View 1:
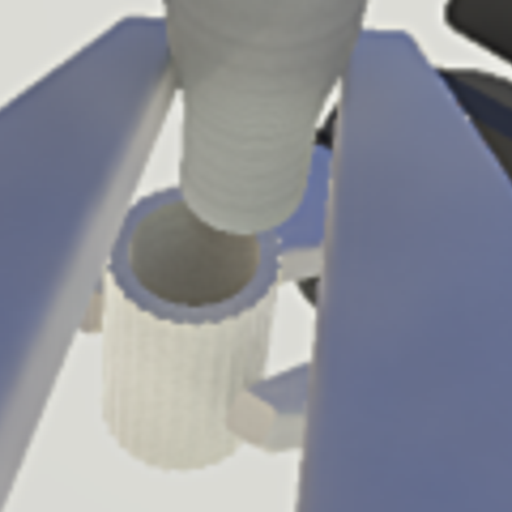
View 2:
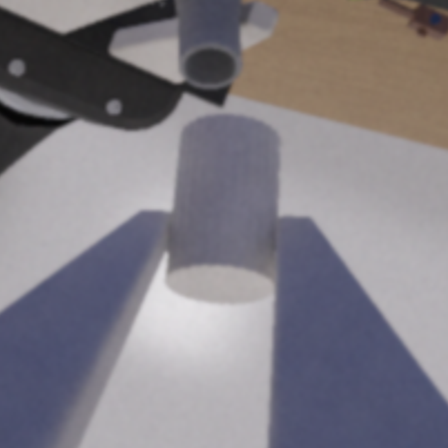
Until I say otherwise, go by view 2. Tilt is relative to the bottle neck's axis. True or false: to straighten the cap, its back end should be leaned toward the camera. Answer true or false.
true
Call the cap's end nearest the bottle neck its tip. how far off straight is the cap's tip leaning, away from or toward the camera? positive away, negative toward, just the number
-9°
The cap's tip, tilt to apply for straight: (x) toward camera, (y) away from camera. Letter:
y
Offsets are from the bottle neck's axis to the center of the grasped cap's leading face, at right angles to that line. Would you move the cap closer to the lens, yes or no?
Yes
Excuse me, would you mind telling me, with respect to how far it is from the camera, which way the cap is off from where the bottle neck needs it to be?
Too far from the camera
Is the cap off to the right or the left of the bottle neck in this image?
The right
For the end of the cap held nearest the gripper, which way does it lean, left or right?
left
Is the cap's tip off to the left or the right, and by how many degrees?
The right, 6°
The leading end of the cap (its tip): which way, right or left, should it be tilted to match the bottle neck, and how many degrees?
Left, 6°
